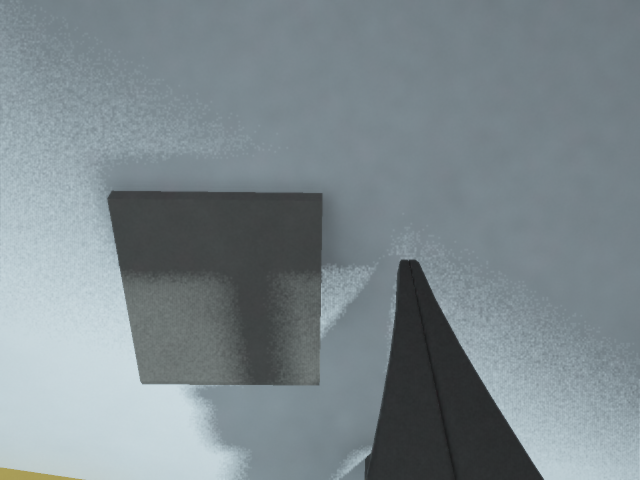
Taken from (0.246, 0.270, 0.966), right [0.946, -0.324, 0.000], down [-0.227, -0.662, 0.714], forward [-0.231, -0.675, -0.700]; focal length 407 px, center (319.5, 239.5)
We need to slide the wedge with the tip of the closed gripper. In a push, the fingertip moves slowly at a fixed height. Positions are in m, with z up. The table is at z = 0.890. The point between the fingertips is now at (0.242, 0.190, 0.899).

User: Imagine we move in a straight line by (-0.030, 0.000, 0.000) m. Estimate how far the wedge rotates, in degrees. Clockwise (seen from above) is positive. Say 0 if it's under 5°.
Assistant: 0
